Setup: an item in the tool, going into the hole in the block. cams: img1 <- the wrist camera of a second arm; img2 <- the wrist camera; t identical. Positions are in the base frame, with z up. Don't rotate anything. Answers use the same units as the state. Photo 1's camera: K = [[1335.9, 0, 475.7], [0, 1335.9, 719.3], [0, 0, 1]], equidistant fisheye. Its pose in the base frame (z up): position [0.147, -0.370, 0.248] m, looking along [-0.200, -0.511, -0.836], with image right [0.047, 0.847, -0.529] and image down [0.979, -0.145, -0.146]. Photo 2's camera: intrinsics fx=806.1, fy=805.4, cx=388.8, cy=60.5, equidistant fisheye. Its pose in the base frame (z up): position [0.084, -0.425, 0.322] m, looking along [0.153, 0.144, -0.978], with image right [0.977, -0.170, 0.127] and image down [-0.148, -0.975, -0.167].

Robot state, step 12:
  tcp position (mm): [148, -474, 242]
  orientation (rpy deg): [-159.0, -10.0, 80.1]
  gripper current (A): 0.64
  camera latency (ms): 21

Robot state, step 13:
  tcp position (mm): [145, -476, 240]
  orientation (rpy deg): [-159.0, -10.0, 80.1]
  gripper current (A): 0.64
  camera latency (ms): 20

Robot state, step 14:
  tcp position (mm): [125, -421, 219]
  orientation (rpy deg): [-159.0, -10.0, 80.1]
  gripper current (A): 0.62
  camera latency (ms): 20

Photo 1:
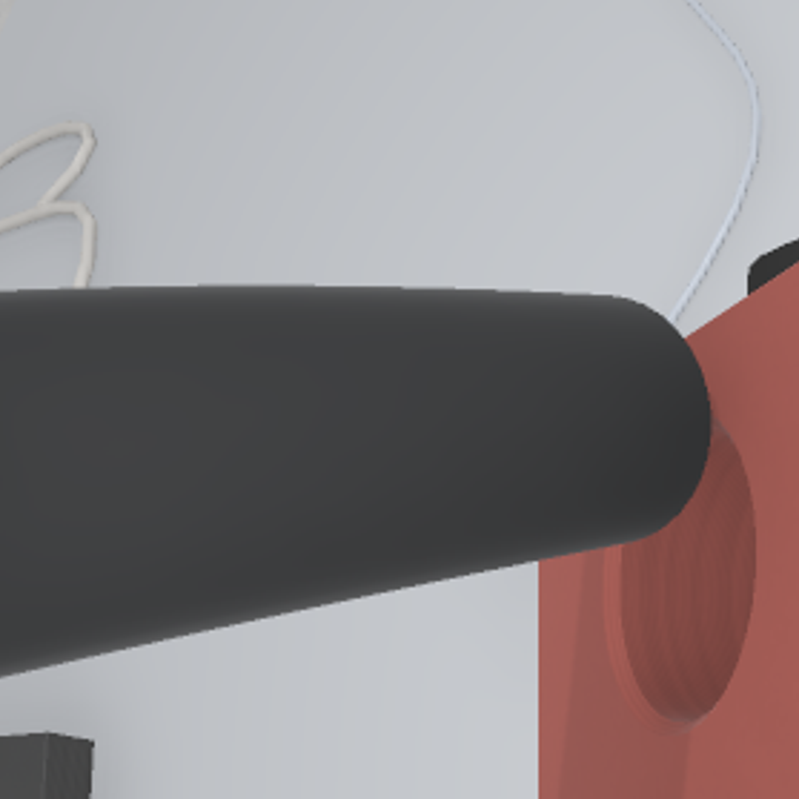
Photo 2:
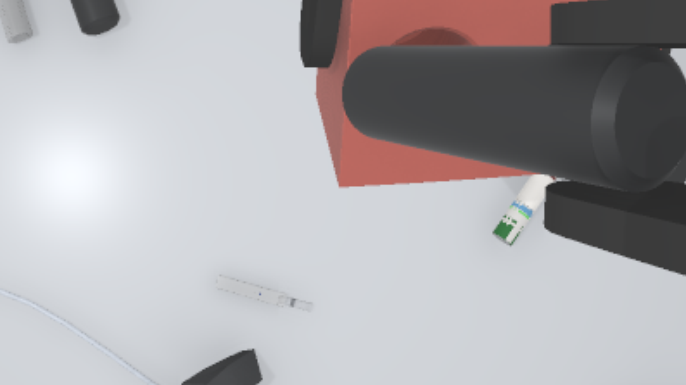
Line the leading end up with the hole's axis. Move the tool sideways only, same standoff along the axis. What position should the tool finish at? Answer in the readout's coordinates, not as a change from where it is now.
[136, -422, 218]

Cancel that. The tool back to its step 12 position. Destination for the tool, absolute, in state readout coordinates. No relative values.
[148, -474, 242]
